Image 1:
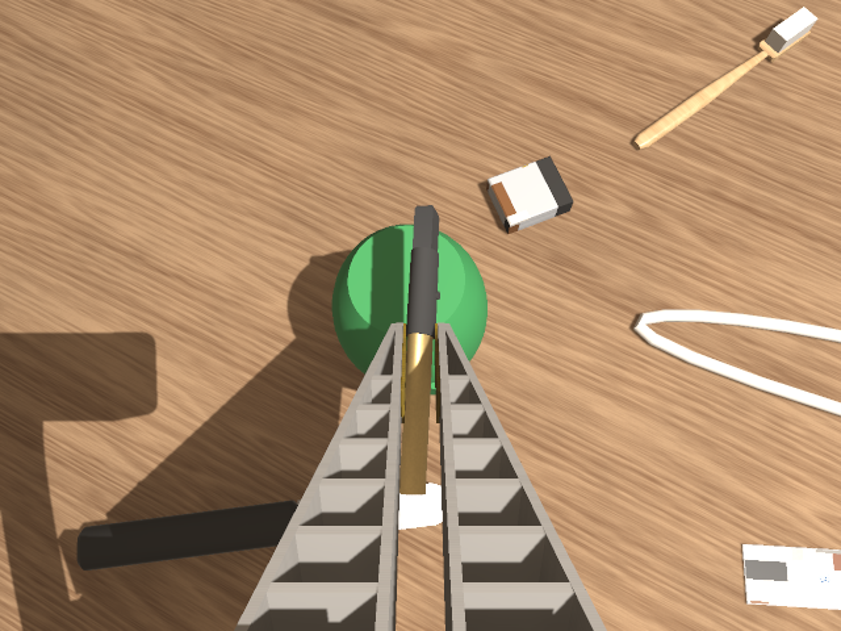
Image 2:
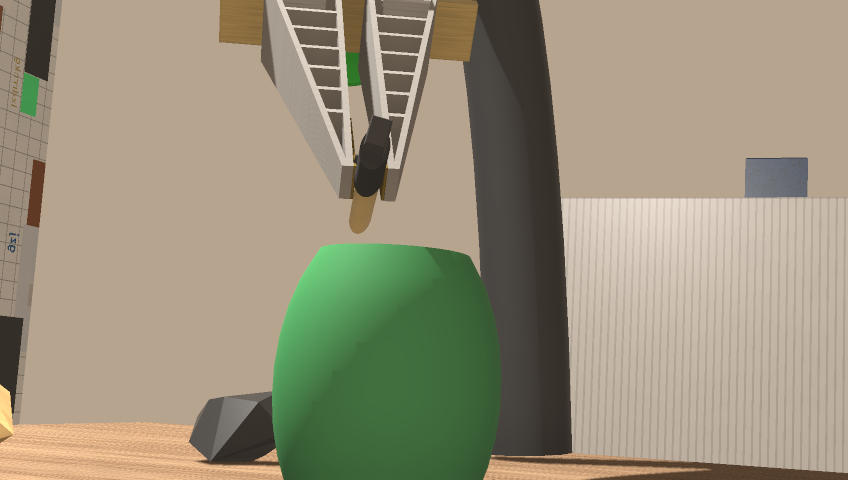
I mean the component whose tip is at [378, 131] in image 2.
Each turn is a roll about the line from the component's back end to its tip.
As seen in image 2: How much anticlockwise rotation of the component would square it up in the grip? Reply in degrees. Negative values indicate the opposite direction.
13.8
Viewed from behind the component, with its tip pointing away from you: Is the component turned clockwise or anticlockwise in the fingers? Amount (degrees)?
Anticlockwise, 13.8°
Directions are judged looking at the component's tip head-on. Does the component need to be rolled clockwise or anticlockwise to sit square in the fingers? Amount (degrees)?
Anticlockwise, 13.8°
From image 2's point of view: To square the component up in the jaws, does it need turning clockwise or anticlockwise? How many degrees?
Anticlockwise, 13.8°
